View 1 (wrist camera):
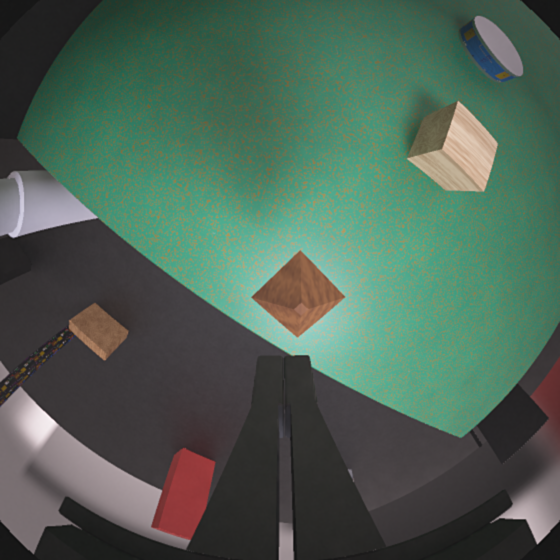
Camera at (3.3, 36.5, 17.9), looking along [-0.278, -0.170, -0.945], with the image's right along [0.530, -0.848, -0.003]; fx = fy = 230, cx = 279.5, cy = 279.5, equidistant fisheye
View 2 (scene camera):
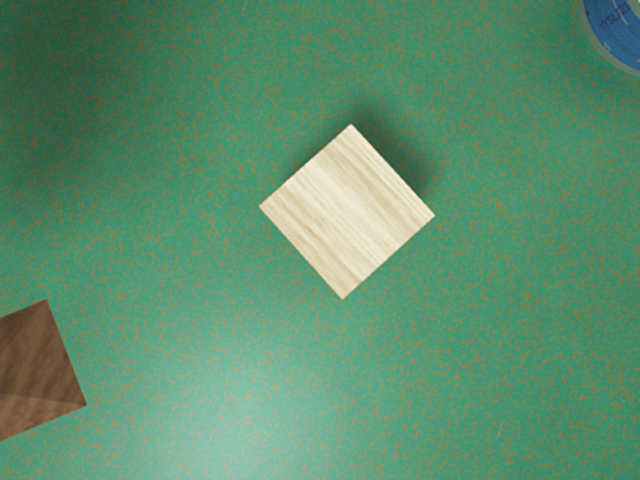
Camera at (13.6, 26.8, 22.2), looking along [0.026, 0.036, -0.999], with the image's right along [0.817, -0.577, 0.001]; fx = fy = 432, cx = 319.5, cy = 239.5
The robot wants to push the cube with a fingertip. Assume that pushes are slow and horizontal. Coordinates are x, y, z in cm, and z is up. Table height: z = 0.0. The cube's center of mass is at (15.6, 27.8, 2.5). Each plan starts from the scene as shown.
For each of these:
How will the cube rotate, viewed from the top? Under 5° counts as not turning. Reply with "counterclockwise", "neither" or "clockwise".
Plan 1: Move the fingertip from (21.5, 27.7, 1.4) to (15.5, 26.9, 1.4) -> clockwise
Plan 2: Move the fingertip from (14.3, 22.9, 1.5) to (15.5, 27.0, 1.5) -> neither
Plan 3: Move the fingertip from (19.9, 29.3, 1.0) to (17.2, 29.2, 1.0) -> counterclockwise
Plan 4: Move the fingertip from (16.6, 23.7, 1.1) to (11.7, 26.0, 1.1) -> clockwise
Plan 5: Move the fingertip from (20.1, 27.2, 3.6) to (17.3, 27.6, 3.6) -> neither
